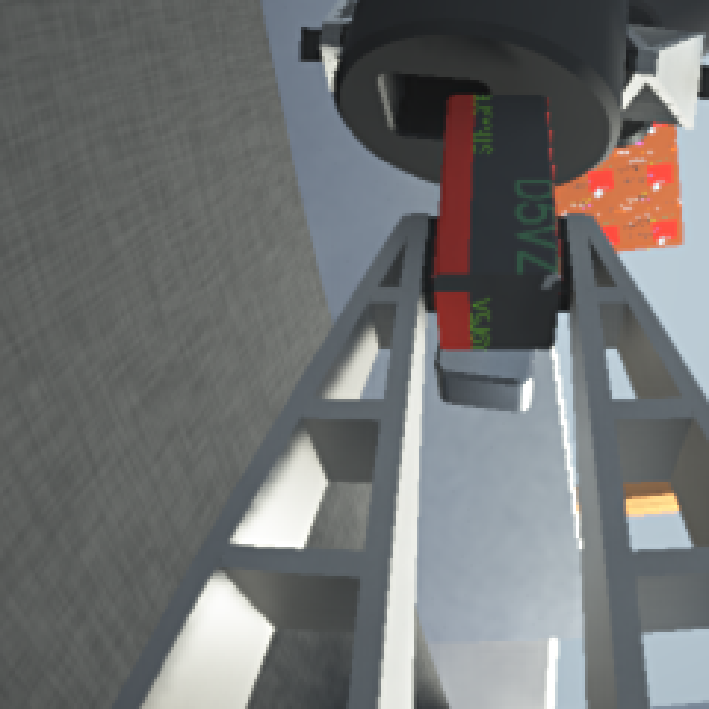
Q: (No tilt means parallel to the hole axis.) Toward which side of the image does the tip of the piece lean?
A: Left

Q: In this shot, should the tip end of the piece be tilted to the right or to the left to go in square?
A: It should be tilted to the right.

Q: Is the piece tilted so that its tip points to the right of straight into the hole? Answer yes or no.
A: no

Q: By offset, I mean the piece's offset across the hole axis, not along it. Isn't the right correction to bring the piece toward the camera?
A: No

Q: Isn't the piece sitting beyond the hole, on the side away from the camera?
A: No

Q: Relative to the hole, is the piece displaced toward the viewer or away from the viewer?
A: Toward the viewer

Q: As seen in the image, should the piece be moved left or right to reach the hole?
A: Left

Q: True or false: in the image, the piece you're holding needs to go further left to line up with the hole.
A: True

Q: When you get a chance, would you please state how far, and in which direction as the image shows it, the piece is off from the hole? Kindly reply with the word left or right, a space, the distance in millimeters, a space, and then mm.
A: right 10 mm

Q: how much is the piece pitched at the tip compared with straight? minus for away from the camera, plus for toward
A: -20°

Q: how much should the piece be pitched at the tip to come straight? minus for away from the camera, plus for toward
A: +20°

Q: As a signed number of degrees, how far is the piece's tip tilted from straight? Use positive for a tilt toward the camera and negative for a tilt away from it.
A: -20°
